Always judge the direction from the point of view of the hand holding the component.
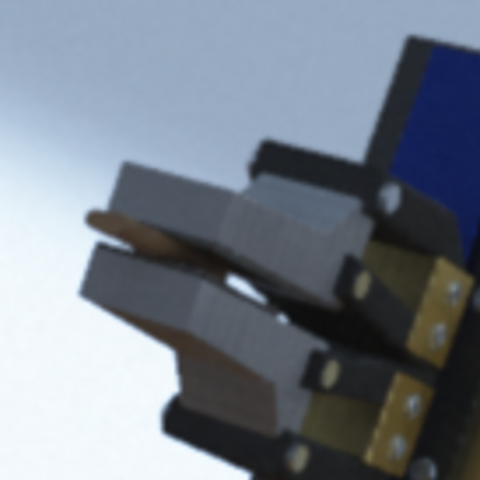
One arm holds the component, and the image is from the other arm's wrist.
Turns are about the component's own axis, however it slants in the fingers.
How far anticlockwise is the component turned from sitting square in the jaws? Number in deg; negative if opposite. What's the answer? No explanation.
-4
